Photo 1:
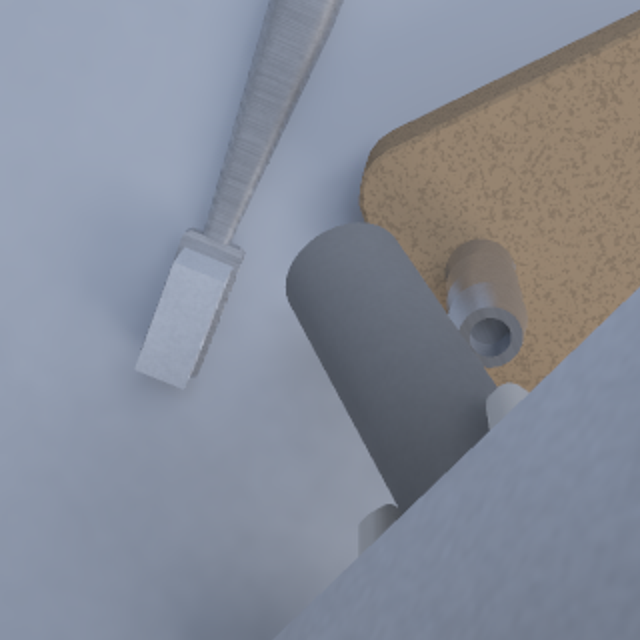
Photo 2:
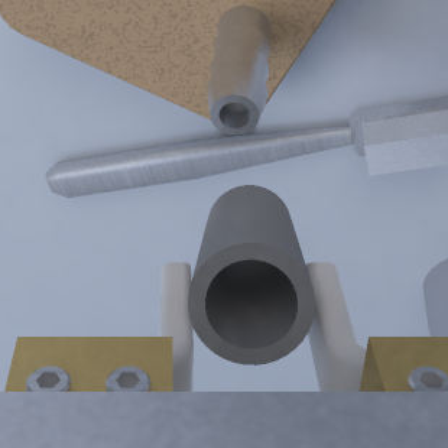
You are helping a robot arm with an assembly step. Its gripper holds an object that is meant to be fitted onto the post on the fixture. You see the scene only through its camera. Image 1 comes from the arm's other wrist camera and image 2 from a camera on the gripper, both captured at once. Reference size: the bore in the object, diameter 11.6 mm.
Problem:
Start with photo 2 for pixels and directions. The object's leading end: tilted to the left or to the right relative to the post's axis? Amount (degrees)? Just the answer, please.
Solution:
0°
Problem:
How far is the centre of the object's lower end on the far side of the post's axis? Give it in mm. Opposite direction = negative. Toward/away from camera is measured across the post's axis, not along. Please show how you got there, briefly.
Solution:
Photo 2: leading end at (249, 226), post at (234, 115)
Photo 1: leading end at (343, 273), post at (490, 337)
Let g be the gap along the axis, d the offset away from photo 2's camera, and s the offset to the right in photo 2
s ≈ 4.4 mm
In photo 2 it looks 20.5 mm out along the axis: 0.58 g + 0.81 d - 0.02 s = 20.5
In photo 1 it looks -11.1 mm out along the axis: 0.35 g - 0.72 d + 0.6 s = -11.1
Solving: g = 5.3 mm, d = 21.6 mm
Answer: 21.6
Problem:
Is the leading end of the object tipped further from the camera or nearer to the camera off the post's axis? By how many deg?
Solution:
32° further
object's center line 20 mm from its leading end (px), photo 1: (405, 374)
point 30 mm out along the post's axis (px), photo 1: (505, 431)
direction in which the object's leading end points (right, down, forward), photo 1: [-0.36, -0.64, 0.68]
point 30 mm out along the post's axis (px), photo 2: (222, 232)
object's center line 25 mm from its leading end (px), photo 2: (250, 255)
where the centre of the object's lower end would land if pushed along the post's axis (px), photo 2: (250, 207)
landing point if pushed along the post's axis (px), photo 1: (346, 261)
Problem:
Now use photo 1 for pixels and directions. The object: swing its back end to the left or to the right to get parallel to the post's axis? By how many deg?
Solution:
24° left
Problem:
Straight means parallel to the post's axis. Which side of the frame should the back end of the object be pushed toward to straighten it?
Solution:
Left
